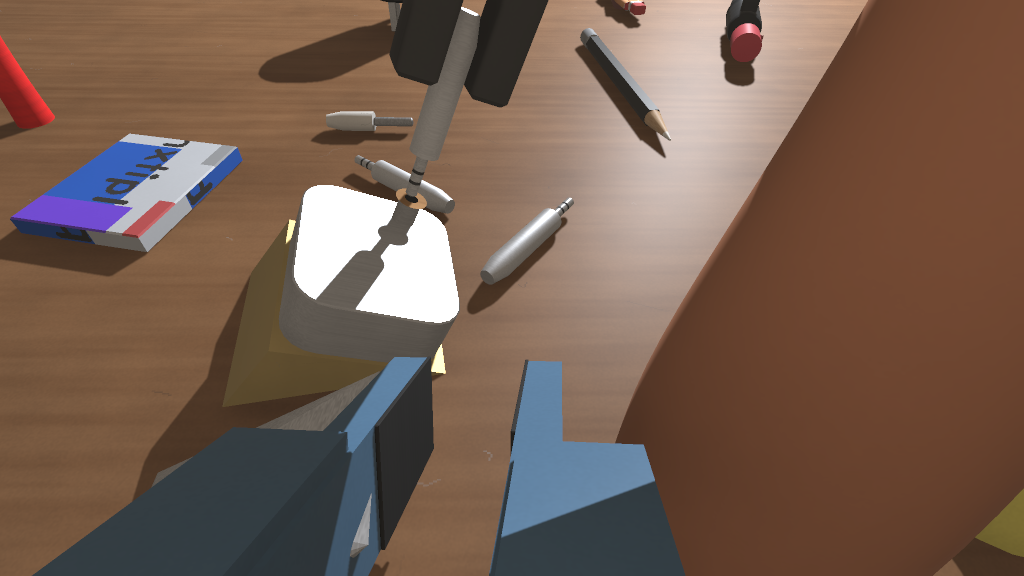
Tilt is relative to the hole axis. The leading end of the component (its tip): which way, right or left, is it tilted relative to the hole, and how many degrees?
Right, 4°

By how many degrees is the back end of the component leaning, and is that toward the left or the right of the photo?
4°, toward the left.

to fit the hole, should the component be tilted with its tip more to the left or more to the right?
left

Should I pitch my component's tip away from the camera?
Yes.

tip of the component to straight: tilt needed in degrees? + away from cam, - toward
+5°

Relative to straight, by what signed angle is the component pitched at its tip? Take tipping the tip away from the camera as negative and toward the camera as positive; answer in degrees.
+5°

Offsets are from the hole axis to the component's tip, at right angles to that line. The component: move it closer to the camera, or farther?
Closer

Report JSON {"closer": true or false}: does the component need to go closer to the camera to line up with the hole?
{"closer": true}

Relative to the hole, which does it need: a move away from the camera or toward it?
toward

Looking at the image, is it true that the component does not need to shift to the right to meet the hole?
No

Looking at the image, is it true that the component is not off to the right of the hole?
Yes

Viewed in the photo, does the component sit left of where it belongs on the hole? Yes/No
Yes
